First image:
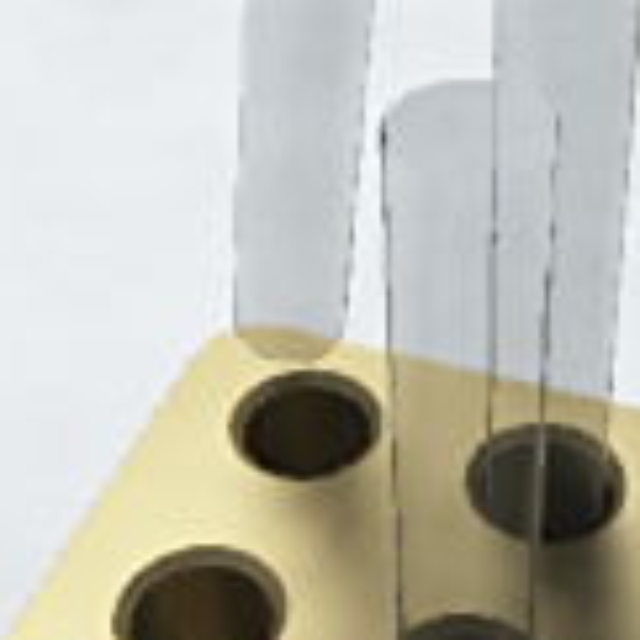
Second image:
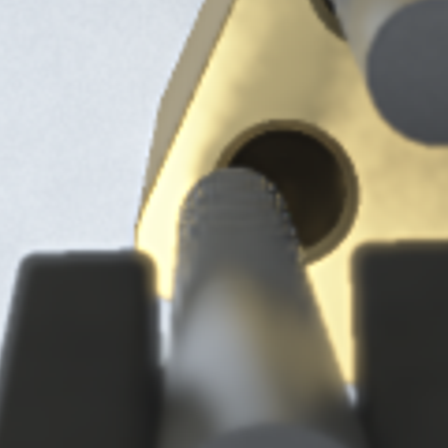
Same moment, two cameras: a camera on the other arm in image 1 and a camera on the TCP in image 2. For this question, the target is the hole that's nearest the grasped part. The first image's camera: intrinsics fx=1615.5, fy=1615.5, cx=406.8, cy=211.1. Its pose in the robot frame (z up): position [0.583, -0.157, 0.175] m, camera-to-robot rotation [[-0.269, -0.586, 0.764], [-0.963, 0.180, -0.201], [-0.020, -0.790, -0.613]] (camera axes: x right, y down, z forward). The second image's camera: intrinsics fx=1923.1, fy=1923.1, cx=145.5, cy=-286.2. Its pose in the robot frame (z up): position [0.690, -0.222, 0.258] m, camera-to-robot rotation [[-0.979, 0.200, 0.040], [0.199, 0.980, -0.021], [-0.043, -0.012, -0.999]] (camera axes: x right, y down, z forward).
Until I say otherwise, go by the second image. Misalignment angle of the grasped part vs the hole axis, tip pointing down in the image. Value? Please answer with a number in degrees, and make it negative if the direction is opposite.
6

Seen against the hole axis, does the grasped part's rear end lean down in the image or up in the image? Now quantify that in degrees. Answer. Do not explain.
6° up

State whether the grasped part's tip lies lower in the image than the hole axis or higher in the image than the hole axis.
lower

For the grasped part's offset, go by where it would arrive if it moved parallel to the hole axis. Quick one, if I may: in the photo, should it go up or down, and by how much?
Up, 1.1 mm

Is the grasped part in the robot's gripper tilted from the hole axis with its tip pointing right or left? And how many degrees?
1° left

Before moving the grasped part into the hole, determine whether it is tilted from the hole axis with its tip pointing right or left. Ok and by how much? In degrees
1° left
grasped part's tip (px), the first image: (289, 328)
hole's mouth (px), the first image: (306, 422)
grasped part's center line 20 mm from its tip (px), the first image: (298, 163)
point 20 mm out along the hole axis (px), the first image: (293, 264)
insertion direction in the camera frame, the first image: [0.02, 0.79, 0.61]
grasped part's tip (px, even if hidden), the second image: (232, 223)
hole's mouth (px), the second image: (284, 194)
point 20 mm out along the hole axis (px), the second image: (291, 246)
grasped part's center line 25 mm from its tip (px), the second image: (238, 265)
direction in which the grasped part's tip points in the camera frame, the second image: [0.03, 0.12, 0.99]
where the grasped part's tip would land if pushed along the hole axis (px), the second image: (232, 204)
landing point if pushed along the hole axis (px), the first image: (294, 385)
